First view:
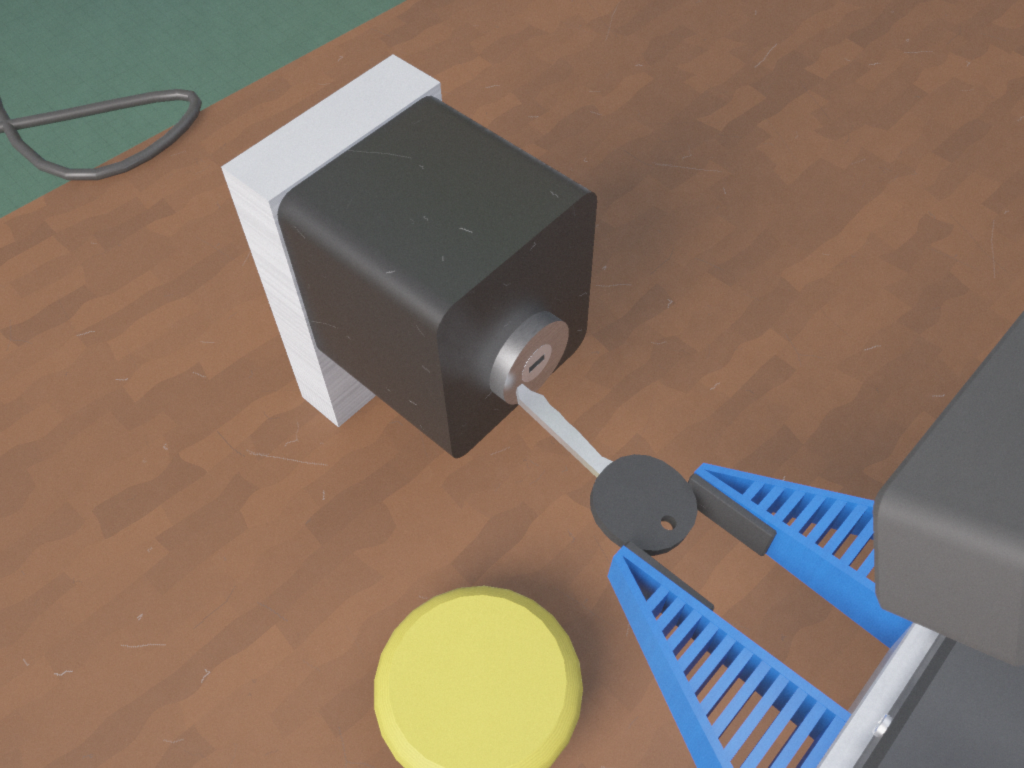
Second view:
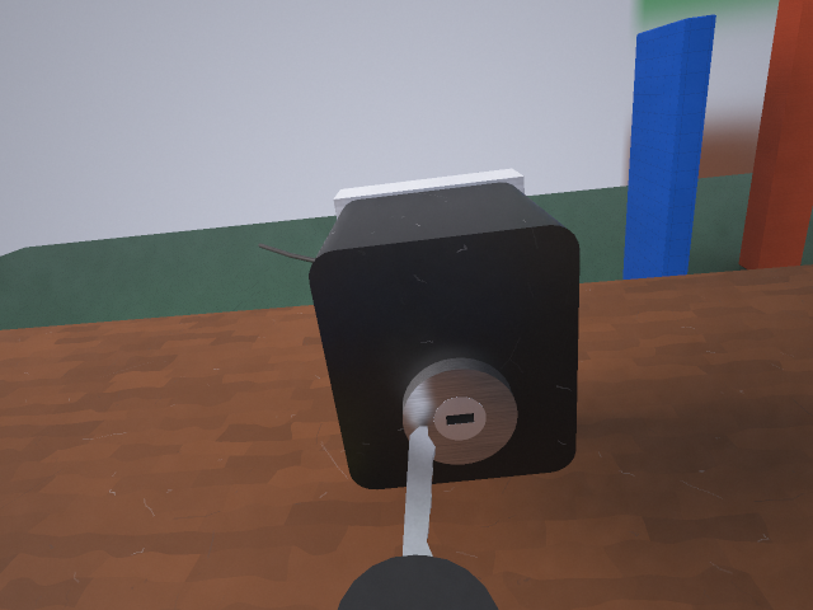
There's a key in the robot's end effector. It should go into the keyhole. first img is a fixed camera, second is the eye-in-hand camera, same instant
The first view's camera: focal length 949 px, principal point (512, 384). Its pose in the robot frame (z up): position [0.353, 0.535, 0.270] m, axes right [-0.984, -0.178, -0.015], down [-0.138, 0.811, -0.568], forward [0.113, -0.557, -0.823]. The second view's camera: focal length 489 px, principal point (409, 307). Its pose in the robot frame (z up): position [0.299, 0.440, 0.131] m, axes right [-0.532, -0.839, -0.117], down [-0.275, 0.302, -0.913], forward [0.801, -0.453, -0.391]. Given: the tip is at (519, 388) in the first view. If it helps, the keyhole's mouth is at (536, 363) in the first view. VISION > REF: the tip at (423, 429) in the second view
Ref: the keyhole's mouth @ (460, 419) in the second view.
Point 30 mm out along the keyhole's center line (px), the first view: (623, 425)
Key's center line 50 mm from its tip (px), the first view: (657, 517)
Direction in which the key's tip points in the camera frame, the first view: [-0.69, -0.65, 0.32]
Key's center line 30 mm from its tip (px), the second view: (420, 550)
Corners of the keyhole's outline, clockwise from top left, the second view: (445, 415), (473, 413), (474, 422), (446, 424)
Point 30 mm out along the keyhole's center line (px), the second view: (477, 521)
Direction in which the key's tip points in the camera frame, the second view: [0.04, -0.50, 0.86]
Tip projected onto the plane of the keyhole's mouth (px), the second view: (423, 426)
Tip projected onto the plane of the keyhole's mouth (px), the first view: (515, 385)
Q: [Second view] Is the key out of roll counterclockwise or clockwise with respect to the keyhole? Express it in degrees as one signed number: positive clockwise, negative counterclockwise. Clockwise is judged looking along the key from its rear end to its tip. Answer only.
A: 6.8
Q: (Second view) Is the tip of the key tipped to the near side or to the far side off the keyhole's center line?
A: Near side
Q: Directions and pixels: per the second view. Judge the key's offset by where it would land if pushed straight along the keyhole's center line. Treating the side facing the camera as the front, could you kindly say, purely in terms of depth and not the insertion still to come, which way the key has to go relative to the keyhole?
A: Toward the front
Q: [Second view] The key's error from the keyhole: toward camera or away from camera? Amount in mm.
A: Away from camera, 1.0 mm.
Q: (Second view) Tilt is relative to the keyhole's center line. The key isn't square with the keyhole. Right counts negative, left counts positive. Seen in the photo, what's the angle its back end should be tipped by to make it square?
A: -3.9°
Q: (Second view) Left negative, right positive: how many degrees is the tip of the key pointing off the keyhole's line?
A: 3.9°
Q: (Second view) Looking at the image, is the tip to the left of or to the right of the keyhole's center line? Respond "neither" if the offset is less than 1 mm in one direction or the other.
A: Left
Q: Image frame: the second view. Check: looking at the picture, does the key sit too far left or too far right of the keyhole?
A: Too far left
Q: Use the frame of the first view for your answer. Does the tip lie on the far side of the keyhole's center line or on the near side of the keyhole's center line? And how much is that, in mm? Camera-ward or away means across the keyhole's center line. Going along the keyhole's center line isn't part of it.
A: Near side, 3.2 mm
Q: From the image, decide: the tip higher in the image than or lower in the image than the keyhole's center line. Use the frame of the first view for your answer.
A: Lower
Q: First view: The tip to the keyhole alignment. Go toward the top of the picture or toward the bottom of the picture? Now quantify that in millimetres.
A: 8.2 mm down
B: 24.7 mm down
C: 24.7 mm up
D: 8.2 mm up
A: D
